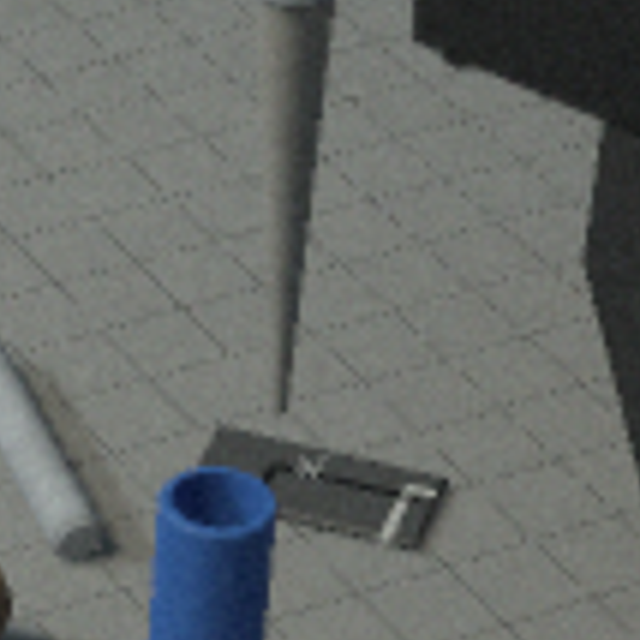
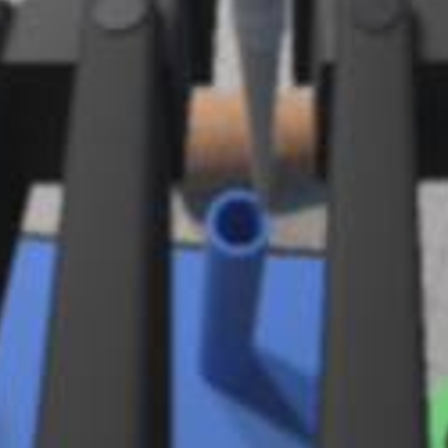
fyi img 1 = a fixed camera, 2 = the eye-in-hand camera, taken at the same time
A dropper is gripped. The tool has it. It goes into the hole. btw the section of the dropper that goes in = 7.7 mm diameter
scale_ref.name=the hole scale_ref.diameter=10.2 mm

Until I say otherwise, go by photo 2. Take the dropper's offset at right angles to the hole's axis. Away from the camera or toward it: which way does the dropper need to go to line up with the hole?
away
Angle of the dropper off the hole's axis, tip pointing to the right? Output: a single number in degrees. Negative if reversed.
5
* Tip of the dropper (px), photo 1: [279, 411]
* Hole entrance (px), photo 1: [217, 499]
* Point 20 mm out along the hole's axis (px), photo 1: [230, 345]
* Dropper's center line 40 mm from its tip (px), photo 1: [292, 97]
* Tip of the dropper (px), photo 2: [262, 212]
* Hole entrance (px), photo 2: [239, 221]
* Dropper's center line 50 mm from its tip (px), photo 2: [259, 40]
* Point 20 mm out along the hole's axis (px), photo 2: [245, 164]
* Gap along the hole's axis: 11.7 mm
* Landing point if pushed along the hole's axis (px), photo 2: [257, 244]
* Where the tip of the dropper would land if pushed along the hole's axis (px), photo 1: [271, 499]
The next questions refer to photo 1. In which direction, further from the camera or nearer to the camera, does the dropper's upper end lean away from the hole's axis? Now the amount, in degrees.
Nearer, 4 degrees
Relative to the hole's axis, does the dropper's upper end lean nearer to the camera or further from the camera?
Nearer
